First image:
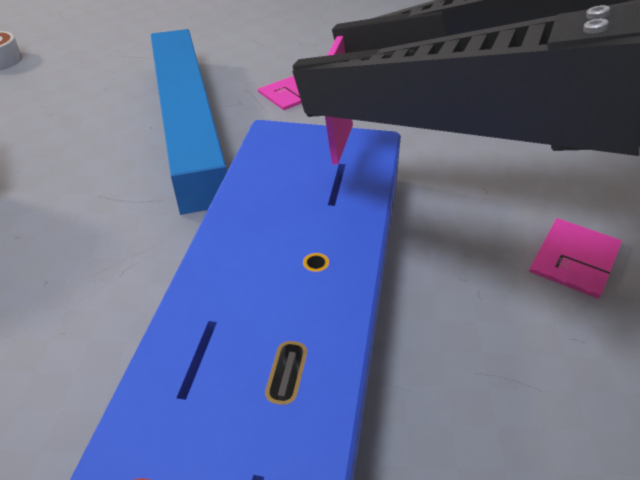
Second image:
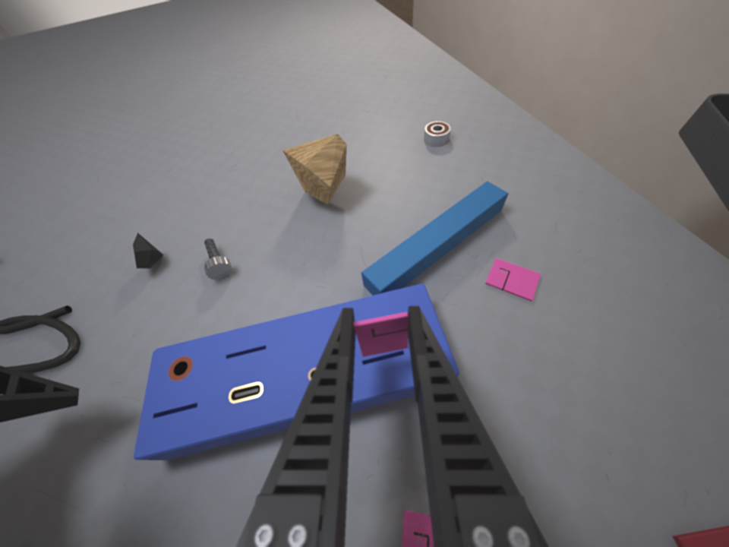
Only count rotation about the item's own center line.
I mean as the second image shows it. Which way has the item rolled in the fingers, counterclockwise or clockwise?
Counterclockwise

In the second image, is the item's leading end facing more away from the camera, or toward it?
Away
